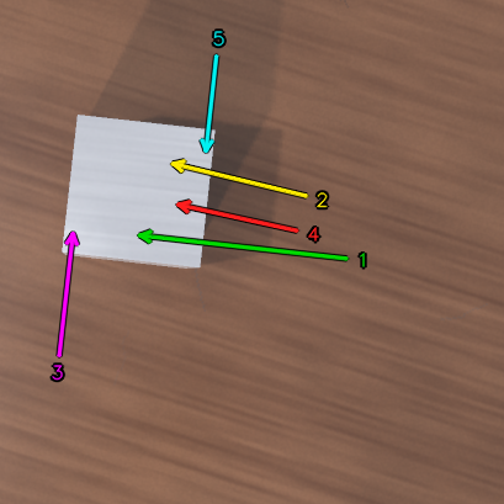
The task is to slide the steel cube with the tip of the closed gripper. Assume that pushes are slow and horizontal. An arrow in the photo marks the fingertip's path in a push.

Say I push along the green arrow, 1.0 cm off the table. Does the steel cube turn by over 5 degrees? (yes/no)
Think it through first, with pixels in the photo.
The push goes from (346, 258) to (140, 235).
In the photo, it goes mostly left.
The center of mass is at (135, 197).
The push's line passes below the center of mass.
Pushing left, below the center of mass, turns it clockwise.
Answer: yes
